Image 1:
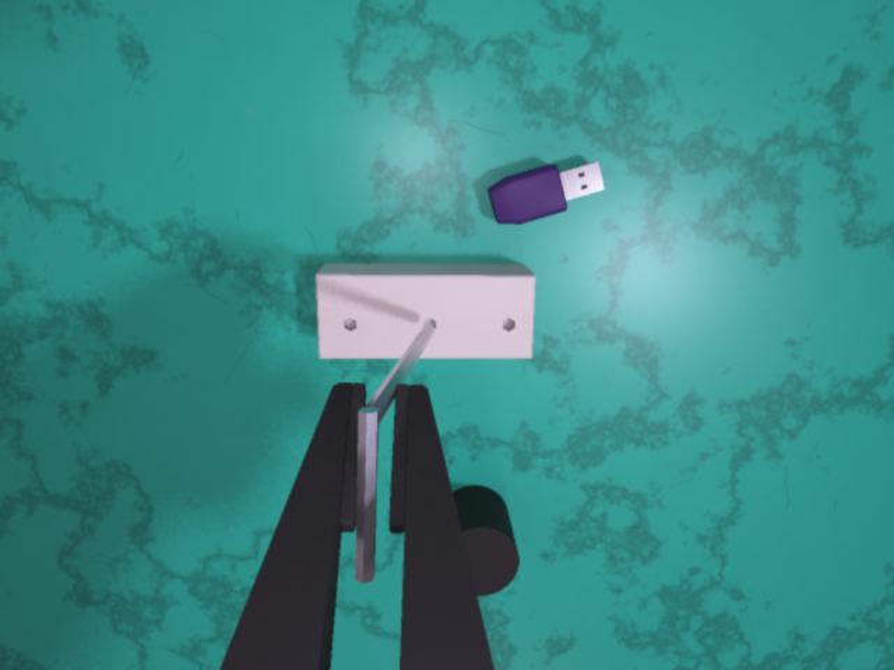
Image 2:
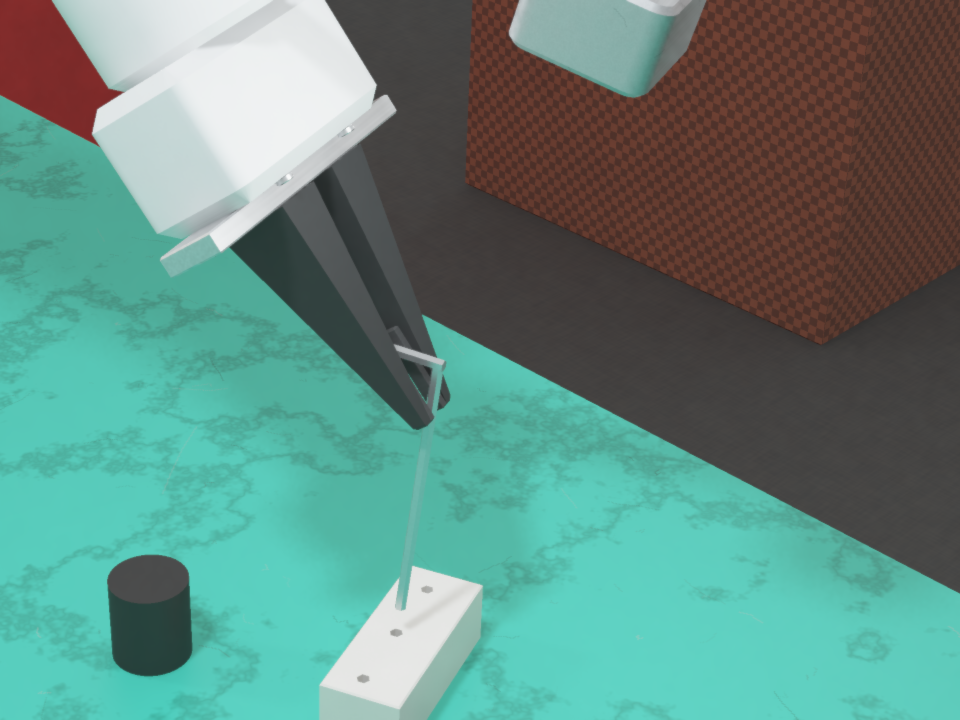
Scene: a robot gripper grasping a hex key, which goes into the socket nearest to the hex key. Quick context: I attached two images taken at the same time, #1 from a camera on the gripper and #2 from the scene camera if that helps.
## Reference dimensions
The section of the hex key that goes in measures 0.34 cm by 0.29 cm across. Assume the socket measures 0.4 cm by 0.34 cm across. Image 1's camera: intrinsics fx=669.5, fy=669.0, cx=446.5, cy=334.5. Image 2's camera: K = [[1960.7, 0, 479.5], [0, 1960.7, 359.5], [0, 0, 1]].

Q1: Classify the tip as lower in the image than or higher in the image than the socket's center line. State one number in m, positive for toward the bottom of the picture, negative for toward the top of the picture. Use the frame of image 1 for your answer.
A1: -0.0009

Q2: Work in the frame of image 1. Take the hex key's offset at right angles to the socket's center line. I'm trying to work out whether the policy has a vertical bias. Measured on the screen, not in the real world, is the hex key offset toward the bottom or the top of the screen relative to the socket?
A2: Top

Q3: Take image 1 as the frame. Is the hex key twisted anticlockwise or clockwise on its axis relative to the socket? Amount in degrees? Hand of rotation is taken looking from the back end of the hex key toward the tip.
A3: Can't tell exactly from this view: somewhere between 18.0° clockwise and 9.0° anticlockwise. I'd look again from closer, or from another side.

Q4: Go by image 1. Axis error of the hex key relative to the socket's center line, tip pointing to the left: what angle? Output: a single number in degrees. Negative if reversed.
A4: -7.7

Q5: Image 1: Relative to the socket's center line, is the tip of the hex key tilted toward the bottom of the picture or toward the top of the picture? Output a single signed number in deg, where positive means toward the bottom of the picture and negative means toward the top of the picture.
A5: 3.7

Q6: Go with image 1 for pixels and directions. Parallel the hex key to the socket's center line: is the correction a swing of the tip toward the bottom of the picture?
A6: no
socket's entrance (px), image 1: (429, 324)
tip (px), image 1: (429, 329)
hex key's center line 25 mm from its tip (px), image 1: (416, 349)
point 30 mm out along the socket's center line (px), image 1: (431, 354)
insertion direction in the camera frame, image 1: [-0.04, -0.26, 0.97]
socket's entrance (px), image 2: (396, 632)
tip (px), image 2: (400, 608)
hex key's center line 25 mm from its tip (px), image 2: (411, 533)
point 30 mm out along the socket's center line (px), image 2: (398, 548)
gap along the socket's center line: 0.0088 m
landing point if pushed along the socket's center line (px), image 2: (399, 632)
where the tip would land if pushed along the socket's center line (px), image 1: (428, 321)
